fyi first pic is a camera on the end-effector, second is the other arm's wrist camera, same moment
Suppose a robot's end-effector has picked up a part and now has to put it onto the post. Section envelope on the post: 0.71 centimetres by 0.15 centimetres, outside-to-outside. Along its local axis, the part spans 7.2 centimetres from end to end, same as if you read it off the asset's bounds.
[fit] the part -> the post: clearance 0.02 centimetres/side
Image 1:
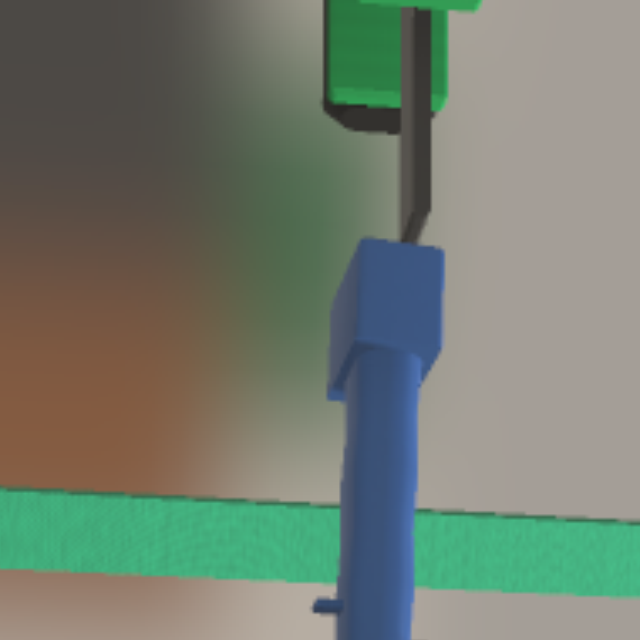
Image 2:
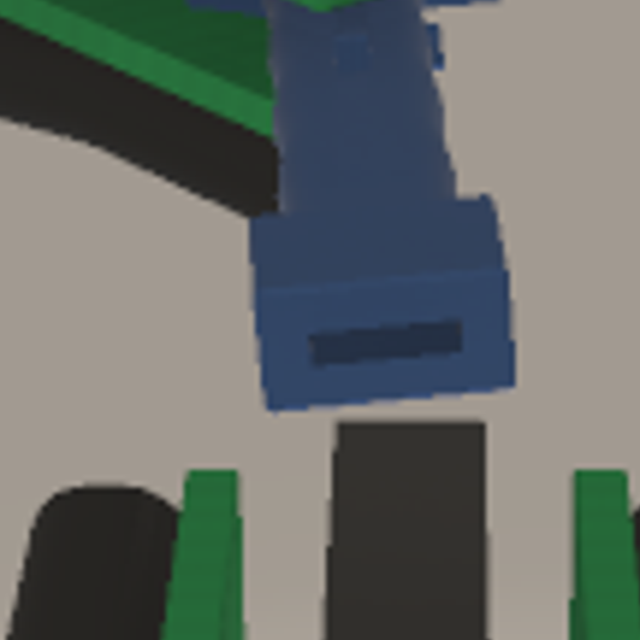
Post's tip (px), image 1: (414, 232)
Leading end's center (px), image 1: (386, 276)
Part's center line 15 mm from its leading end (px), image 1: (379, 448)
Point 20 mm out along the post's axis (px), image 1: (413, 465)
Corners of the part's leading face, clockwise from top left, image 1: (360, 234), (446, 246), (409, 315), (330, 304)
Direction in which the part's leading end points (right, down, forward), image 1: [0.03, -0.96, 0.28]
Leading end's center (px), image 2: (386, 343)
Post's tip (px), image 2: (409, 430)
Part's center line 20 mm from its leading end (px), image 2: (365, 173)
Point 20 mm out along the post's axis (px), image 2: (412, 262)
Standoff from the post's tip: 4.5 mm
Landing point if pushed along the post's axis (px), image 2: (384, 383)
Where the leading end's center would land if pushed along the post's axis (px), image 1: (386, 224)
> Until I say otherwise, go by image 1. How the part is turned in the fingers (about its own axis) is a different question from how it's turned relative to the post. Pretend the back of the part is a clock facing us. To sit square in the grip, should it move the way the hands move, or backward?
It should move backward, 13°.
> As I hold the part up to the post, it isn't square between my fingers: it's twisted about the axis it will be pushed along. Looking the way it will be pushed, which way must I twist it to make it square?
Counterclockwise
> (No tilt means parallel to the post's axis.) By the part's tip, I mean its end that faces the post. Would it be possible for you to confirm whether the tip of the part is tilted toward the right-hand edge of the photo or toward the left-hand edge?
It is tilted toward the right-hand edge.
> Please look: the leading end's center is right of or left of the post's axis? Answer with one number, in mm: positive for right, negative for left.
-2.3
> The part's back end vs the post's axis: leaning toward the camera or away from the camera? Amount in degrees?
Toward, 4°
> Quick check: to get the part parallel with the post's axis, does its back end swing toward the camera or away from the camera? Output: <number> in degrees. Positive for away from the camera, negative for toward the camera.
4
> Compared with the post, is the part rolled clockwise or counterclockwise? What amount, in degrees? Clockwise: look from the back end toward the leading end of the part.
Clockwise, 4°
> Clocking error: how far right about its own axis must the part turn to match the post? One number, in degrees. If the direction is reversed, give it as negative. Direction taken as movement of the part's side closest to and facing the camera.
-4
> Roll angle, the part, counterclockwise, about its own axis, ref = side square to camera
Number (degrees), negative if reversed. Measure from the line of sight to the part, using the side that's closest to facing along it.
-12
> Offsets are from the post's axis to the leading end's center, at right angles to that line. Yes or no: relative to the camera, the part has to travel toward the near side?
No
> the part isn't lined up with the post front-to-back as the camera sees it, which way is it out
forward, toward the camera
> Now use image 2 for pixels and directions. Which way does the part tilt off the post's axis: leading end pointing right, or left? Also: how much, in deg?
Right, 4°
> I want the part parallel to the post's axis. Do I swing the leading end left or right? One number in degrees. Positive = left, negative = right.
4
